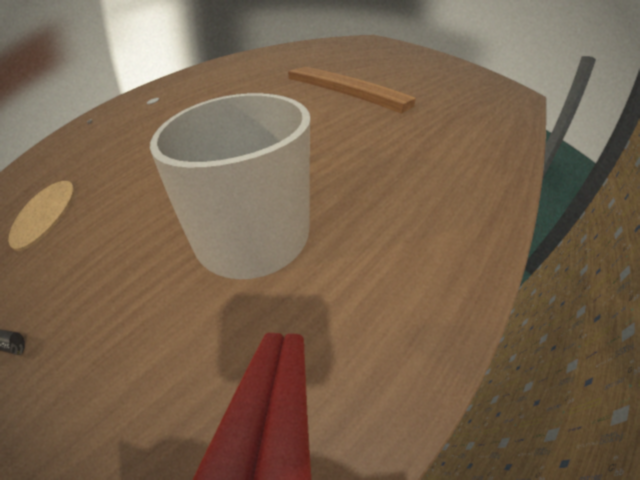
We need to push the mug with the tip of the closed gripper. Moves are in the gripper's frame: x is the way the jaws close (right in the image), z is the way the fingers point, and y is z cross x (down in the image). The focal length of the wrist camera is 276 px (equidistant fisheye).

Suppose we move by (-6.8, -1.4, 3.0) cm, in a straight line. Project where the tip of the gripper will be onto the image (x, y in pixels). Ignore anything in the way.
(155, 269)

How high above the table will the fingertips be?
2.8 cm

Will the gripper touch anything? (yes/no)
no
